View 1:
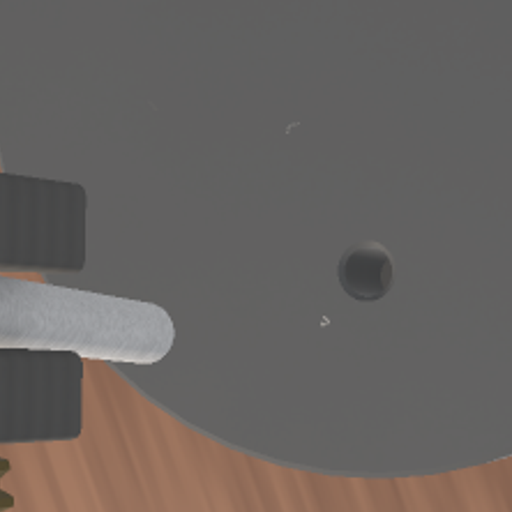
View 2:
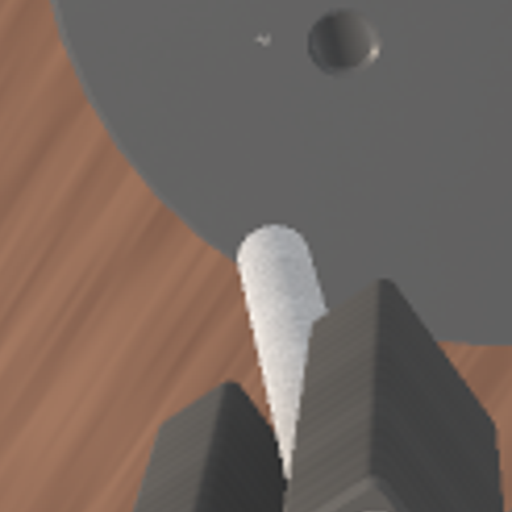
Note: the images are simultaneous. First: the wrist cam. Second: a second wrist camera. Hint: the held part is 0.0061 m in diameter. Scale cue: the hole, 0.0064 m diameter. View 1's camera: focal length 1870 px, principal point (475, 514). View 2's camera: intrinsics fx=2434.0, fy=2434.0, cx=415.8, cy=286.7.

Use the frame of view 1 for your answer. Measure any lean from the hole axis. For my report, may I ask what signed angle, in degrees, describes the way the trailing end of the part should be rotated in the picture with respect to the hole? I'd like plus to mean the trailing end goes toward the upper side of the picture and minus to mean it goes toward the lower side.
-3°
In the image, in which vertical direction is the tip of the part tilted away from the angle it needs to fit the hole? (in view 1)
Down
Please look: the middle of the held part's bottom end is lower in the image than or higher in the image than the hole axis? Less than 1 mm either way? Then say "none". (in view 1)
lower
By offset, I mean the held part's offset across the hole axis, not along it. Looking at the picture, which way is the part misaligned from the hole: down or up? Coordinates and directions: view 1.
Down
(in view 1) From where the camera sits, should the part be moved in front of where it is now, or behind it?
in front
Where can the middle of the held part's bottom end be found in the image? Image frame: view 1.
(145, 333)
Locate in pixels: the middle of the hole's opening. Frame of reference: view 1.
(366, 271)
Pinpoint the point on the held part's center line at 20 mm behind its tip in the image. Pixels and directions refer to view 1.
(60, 321)
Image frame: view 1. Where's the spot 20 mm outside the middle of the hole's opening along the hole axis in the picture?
(321, 264)
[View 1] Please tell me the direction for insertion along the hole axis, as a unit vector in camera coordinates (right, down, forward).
[0.22, -0.09, 0.97]
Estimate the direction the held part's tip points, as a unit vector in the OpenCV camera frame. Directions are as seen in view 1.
[0.21, -0.04, 0.98]
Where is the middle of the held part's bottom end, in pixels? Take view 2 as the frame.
(273, 258)
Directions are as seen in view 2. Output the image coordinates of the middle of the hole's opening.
(344, 43)
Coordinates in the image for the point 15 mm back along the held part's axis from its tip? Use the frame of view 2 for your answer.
(292, 330)
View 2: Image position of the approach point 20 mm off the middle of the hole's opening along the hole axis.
(361, 109)
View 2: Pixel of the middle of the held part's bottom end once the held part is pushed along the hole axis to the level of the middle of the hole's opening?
(241, 39)
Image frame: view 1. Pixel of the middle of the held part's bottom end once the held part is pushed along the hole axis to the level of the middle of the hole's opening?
(314, 336)
